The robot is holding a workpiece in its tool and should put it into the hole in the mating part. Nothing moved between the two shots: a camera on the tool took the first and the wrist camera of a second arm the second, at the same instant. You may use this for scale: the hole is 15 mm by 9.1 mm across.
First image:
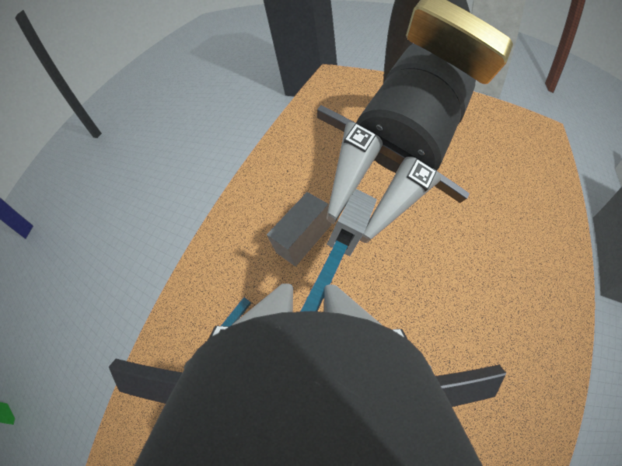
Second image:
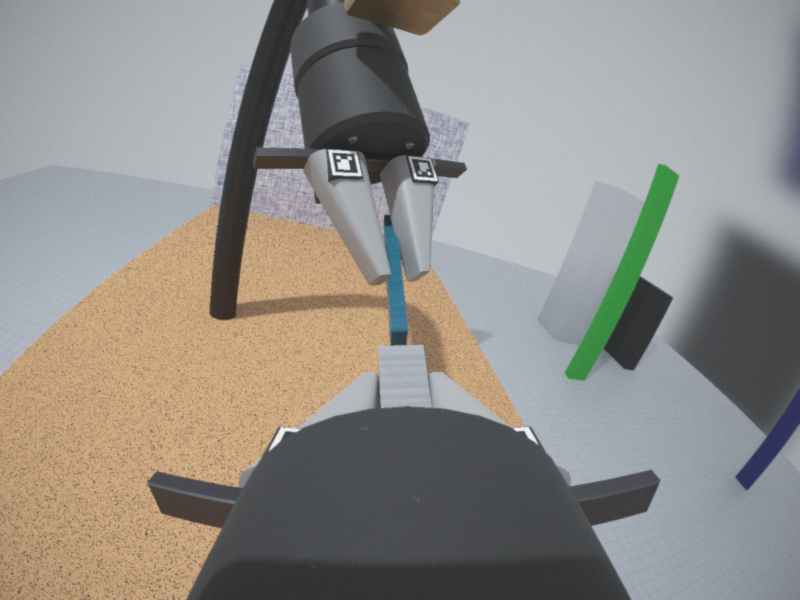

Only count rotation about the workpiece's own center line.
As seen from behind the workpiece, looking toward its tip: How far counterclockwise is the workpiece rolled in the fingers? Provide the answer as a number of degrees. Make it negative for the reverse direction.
-15
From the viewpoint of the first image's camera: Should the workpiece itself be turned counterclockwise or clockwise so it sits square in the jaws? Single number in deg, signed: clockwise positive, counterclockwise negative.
-15
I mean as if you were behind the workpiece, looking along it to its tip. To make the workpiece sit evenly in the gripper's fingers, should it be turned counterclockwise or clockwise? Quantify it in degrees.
Counterclockwise, 15 deg
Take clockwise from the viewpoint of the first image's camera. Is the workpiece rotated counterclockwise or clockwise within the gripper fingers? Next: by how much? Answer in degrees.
Clockwise, 15 deg
